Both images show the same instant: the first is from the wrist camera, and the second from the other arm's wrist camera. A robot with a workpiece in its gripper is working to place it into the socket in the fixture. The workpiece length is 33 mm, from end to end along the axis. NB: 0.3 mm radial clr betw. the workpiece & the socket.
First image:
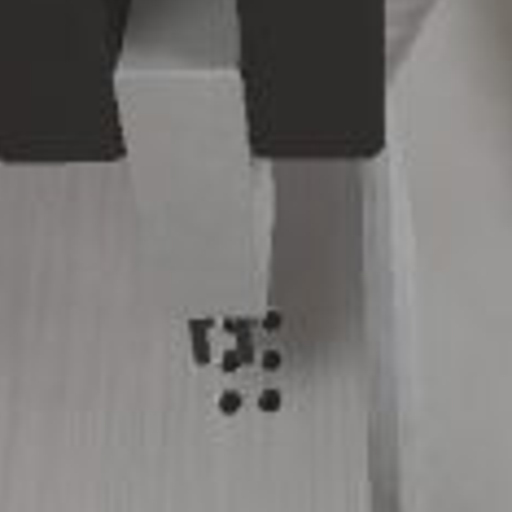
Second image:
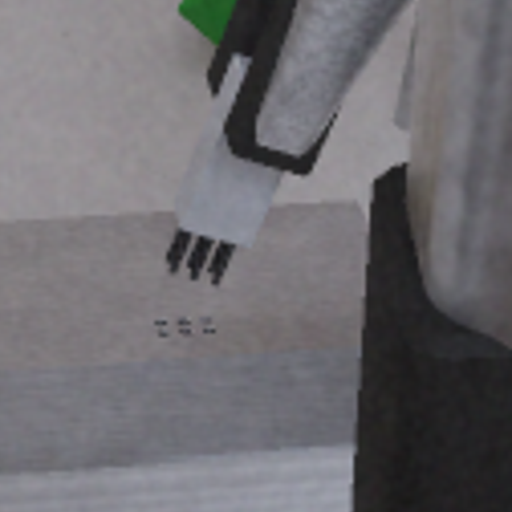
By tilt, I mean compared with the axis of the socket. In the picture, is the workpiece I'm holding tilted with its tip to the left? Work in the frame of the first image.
Yes
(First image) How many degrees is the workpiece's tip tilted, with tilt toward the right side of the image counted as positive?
-4°
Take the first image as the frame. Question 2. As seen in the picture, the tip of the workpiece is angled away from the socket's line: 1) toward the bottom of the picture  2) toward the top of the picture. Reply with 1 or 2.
1
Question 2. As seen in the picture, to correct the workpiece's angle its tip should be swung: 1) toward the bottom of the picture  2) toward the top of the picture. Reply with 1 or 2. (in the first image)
2
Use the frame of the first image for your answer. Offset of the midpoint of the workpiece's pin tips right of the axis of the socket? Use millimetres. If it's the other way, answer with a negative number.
-0.4
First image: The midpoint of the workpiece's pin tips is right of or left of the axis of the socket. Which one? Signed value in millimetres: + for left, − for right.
+0.4
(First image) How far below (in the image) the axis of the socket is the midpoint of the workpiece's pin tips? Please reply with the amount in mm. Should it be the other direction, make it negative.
-0.9
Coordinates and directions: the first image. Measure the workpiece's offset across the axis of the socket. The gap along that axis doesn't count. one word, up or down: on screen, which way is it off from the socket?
up
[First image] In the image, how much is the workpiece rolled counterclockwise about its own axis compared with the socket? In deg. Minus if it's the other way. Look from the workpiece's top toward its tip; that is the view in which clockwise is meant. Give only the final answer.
0
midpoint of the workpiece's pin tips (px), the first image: [228, 321]
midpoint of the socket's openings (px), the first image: [250, 359]
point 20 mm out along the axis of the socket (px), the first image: [205, 292]
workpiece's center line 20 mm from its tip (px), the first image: [205, 154]
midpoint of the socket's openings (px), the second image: [185, 326]
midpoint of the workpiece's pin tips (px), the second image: [191, 272]
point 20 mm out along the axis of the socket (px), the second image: [186, 205]
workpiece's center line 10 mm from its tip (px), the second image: [215, 216]
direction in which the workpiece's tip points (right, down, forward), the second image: [-0.35, 0.73, 0.58]
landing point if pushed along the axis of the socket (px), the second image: [191, 324]
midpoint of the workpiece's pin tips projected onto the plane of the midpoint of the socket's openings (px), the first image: [246, 349]
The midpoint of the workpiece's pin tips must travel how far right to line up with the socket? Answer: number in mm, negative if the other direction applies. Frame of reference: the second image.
-0.9
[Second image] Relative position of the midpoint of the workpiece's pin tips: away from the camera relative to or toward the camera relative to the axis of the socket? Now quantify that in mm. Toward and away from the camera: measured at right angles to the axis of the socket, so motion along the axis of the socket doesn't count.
away, 0.5 mm
